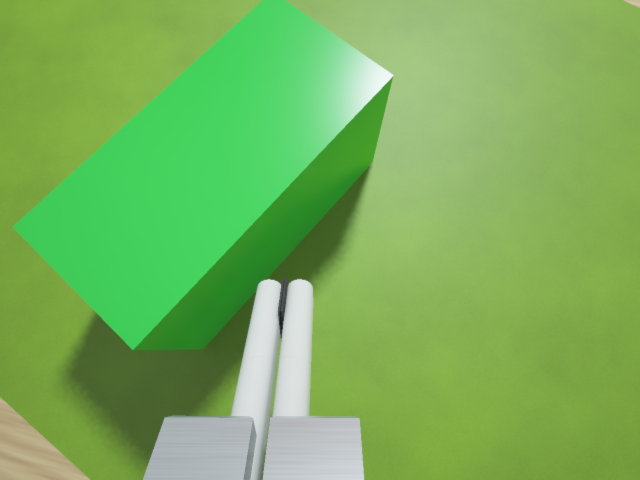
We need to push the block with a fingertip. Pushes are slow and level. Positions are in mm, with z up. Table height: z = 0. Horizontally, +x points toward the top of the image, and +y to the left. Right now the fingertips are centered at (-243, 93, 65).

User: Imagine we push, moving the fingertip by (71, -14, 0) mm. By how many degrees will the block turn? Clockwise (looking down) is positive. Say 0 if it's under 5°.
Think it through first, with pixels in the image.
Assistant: The push goes from (286, 293) to (327, 102).
In the image, it goes mostly up.
The center of mass is at (234, 187). Projected to the push's height, it's at (215, 153).
The push's line passes right of the center of mass.
Pushing up, right of the center of mass, turns it counterclockwise.
Answer: -15

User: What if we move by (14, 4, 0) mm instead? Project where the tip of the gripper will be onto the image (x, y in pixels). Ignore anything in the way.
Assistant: (274, 250)

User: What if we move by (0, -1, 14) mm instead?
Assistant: (285, 287)

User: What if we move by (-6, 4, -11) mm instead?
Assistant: (278, 315)

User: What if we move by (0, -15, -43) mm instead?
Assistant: (330, 307)
